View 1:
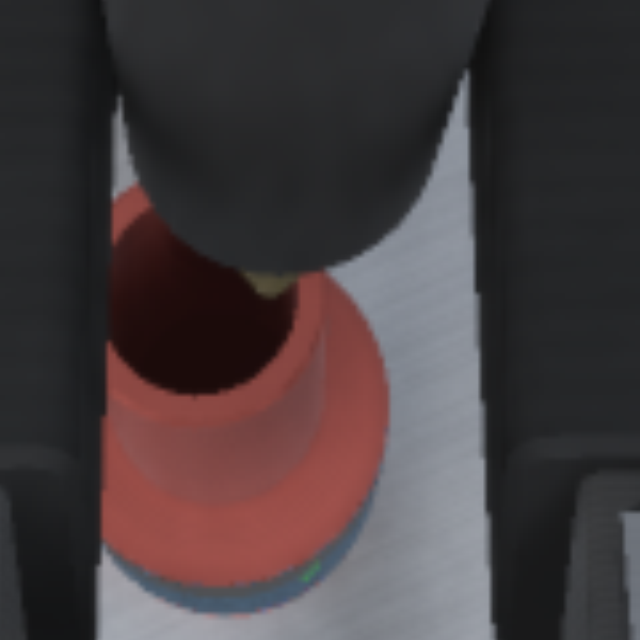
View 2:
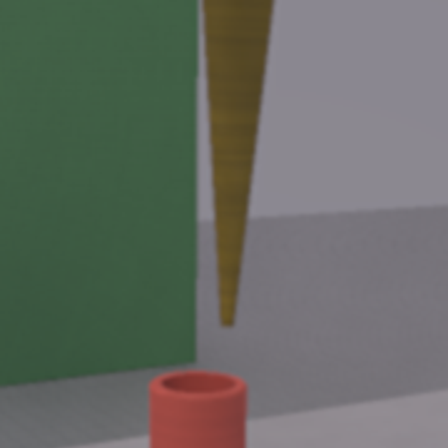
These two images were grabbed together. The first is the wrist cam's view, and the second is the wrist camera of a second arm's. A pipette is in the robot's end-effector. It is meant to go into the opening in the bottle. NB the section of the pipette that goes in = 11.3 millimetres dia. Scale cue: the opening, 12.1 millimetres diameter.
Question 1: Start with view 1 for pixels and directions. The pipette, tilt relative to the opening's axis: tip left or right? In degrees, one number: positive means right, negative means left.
-1
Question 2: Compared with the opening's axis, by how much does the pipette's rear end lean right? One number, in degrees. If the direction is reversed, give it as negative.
1
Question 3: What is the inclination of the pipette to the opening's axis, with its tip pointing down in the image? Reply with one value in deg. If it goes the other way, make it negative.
-1
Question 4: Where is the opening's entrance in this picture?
(198, 293)
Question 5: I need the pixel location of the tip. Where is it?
(271, 275)
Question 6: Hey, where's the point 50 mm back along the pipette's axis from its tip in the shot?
(282, 127)
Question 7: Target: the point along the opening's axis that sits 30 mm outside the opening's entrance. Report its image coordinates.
(184, 212)
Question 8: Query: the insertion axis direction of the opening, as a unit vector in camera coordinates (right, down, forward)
[-0.04, 0.35, 0.94]
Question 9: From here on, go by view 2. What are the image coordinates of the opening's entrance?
(198, 383)
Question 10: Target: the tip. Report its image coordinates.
(227, 325)
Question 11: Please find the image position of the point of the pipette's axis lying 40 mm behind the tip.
(236, 54)
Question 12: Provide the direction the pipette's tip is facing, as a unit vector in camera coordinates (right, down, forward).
[-0.04, 0.92, 0.38]
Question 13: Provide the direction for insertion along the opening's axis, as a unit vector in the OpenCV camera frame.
[-0.02, 0.93, 0.37]
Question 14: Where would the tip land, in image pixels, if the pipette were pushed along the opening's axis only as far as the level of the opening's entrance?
(226, 383)
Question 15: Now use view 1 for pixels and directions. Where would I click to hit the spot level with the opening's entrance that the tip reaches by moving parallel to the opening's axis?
(272, 298)
